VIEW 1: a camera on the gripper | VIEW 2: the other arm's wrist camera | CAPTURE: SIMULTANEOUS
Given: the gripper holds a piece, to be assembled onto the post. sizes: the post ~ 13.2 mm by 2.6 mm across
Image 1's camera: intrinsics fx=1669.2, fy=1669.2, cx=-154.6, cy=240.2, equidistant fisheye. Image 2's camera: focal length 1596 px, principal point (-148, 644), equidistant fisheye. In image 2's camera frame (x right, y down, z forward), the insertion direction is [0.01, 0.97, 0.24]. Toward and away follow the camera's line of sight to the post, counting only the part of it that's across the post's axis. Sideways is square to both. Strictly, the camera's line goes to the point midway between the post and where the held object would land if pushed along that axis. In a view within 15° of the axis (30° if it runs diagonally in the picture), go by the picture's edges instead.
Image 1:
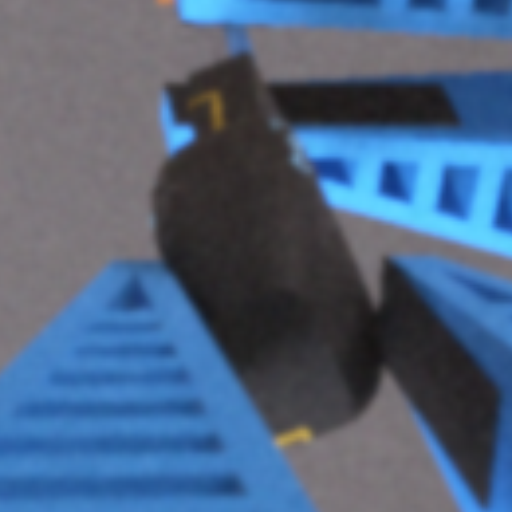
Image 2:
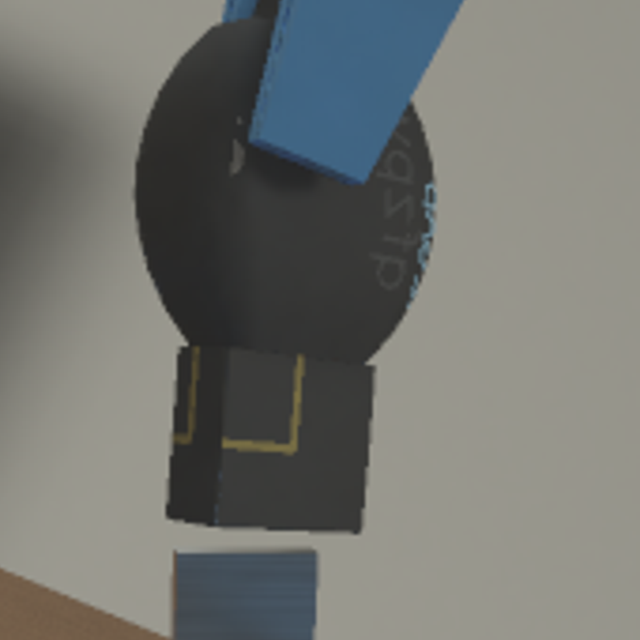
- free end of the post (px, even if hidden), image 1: (245, 132)
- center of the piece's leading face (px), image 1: (249, 129)
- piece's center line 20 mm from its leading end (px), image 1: (263, 222)
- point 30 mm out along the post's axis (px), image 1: (289, 297)
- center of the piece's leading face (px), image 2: (265, 526)
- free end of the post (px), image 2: (245, 550)
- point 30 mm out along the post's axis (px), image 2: (251, 218)
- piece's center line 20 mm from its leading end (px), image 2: (282, 307)
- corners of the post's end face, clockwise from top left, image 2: (172, 547), (311, 547), (318, 552), (177, 552)
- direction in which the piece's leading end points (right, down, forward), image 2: [-0.06, 0.99, 0.16]
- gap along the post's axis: 2.2 mm
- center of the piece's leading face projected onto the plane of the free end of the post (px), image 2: (264, 550)
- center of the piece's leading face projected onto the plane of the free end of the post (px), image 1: (247, 118)

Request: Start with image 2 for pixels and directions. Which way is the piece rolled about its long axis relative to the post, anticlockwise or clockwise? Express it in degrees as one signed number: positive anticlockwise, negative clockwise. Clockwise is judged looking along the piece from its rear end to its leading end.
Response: +27

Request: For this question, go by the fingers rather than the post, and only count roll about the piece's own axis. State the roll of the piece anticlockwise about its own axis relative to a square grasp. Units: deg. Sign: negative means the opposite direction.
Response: +27

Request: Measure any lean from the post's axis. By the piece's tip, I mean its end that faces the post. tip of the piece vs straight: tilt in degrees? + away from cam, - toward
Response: -6°

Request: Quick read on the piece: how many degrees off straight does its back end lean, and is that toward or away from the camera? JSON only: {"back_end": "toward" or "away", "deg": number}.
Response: {"back_end": "away", "deg": 6}
